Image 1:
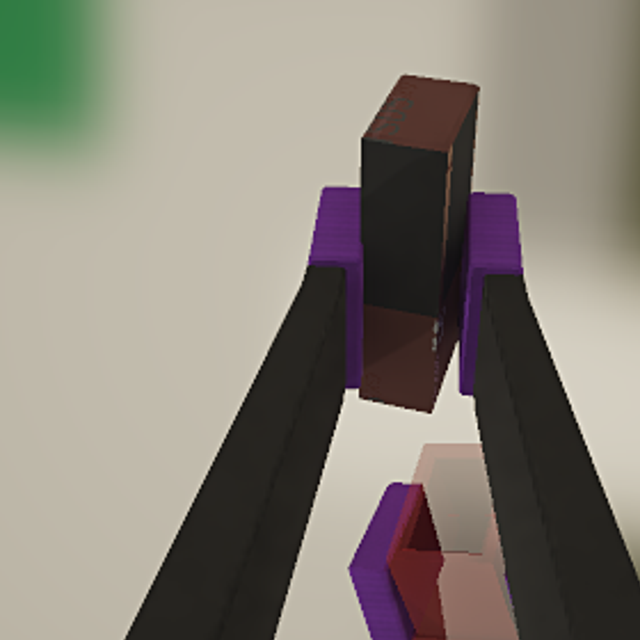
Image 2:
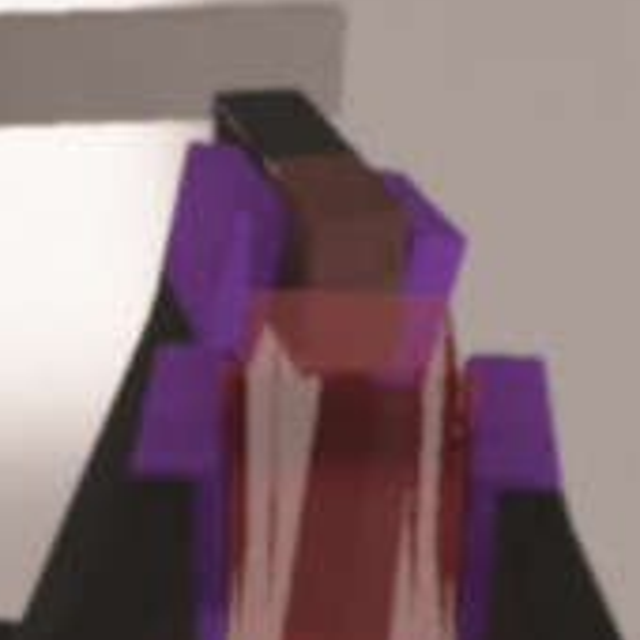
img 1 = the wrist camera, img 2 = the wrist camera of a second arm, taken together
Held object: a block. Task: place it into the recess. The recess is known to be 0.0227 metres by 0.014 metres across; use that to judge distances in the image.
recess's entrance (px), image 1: (455, 498)
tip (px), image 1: (410, 369)
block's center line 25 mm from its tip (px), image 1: (416, 250)
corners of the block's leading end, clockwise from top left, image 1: (395, 329), (454, 340), (428, 413), (364, 400)
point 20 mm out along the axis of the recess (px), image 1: (428, 421)
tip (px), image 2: (355, 296)
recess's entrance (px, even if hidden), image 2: (344, 420)
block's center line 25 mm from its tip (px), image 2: (299, 222)
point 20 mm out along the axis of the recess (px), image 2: (344, 348)
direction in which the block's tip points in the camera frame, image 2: [0.25, 0.47, -0.85]
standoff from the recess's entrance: 30 mm
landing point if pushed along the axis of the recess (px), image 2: (356, 398)
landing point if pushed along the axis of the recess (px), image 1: (452, 488)
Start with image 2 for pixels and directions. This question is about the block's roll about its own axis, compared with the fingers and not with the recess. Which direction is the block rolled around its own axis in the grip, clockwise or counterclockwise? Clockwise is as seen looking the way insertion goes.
clockwise
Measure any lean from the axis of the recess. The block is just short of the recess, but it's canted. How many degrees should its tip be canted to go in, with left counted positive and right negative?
+17°
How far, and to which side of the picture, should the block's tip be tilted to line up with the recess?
17° to the left
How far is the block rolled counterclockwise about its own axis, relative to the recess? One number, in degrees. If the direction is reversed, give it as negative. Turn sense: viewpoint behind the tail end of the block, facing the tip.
0
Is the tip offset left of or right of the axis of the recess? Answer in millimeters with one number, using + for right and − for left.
1
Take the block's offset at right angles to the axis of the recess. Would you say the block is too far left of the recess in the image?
No
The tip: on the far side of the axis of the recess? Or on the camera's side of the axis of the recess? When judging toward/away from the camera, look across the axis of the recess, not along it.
camera's side
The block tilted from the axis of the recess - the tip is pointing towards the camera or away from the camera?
away
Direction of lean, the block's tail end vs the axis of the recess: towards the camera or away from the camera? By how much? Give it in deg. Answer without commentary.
4 deg towards
